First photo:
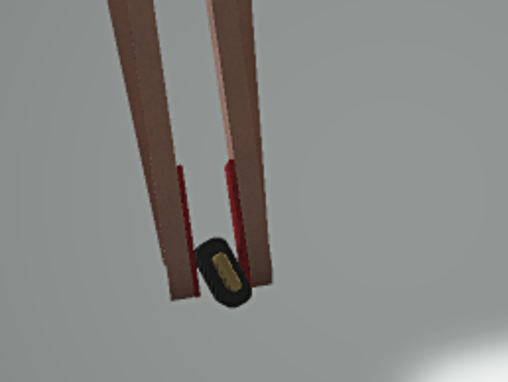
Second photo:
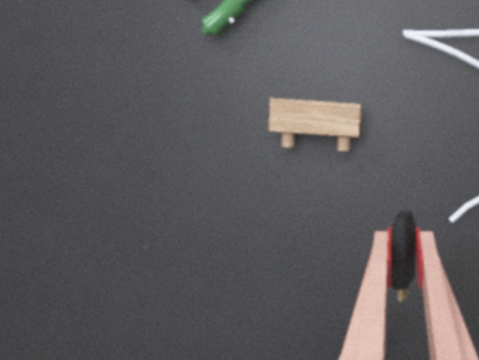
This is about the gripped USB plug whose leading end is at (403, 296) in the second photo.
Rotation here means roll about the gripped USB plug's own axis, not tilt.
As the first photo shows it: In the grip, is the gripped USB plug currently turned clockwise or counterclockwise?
counterclockwise
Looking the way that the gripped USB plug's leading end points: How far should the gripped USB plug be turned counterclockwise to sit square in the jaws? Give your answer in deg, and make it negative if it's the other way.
20
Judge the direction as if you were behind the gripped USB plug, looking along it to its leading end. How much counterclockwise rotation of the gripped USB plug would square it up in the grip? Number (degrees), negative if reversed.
20
